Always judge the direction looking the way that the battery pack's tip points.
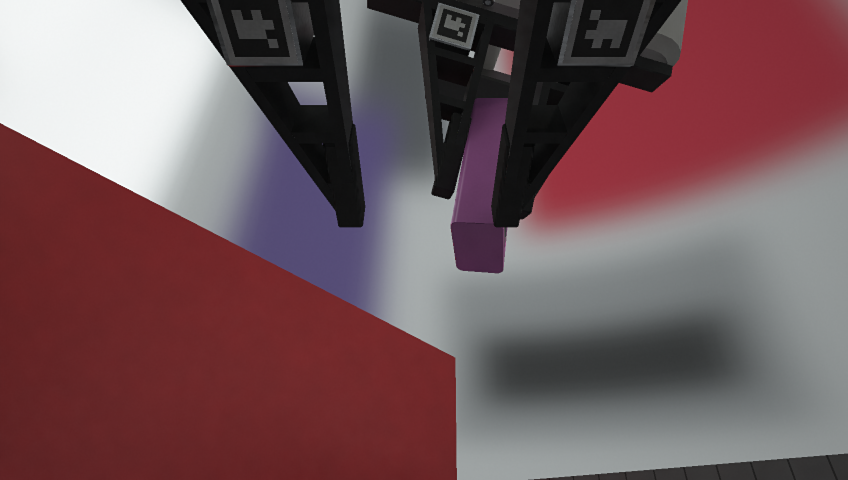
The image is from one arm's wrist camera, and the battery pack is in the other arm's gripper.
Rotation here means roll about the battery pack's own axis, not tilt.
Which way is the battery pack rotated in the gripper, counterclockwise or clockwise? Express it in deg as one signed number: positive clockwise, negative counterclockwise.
19

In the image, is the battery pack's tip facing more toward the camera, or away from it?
Toward

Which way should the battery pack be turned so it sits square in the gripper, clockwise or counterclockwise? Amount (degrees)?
Counterclockwise, 19°
